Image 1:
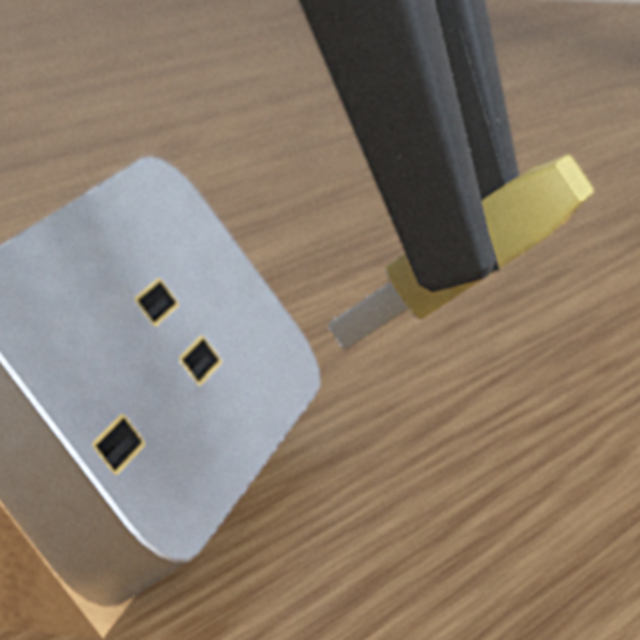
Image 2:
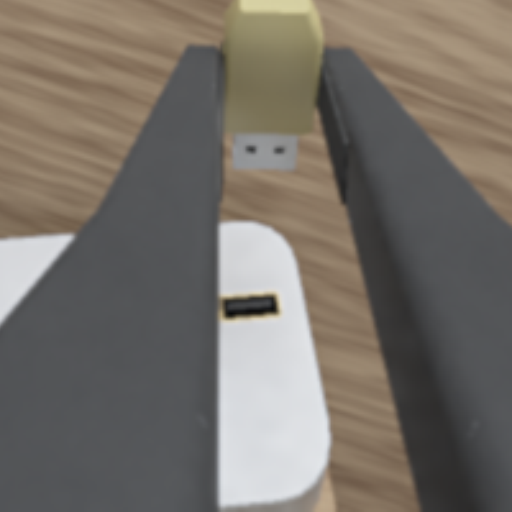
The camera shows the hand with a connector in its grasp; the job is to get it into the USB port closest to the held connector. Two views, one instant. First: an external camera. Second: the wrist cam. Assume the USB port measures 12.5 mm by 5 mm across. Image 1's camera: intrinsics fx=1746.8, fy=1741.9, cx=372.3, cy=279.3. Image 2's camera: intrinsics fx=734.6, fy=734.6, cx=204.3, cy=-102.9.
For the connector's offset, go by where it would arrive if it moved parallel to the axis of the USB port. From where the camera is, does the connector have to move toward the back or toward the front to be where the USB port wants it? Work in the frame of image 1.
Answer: back
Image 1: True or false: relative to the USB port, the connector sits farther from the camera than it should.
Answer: False
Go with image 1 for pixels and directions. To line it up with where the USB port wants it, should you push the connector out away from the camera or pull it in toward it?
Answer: Push out
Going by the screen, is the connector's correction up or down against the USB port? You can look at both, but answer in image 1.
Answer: The correction is up on the screen.
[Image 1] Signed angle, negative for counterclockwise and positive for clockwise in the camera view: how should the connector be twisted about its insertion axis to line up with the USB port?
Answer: -6°
